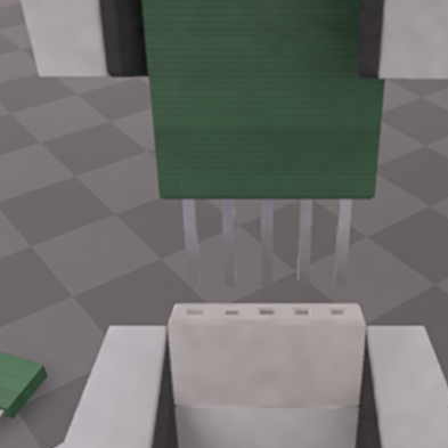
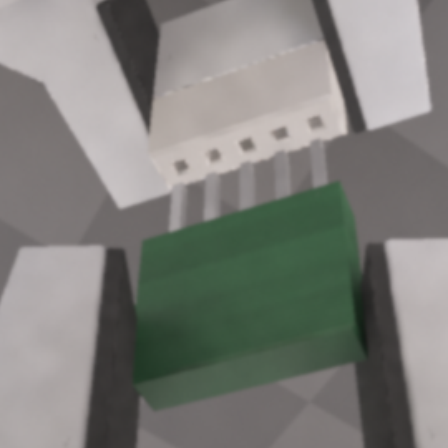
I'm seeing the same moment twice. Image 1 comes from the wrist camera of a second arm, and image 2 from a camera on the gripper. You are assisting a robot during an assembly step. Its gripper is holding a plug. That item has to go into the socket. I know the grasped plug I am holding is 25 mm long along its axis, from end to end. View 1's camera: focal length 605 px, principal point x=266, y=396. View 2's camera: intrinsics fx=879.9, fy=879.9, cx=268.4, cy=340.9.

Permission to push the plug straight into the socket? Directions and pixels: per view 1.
Yes. It's lined up and straight, so slide it straight in.

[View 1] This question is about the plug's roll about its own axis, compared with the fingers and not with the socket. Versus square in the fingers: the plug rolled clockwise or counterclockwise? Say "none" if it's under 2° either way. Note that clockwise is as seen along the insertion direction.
counterclockwise
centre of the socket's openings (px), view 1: x=266, y=311
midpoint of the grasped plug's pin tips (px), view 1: x=267, y=283
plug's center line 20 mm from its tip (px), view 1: x=267, y=42
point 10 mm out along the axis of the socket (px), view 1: x=266, y=207
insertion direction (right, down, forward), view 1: [0.00, 0.86, 0.51]
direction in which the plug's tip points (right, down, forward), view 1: [0.00, 0.86, 0.51]
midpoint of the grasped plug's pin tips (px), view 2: x=246, y=165
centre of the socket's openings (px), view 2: x=246, y=146
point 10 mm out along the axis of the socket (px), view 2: x=247, y=216
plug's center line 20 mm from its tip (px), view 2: x=248, y=326
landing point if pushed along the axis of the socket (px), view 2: x=246, y=147
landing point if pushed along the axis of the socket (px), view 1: x=267, y=310

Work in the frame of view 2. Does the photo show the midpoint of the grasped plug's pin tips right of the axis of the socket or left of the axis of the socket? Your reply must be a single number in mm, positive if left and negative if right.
0.0
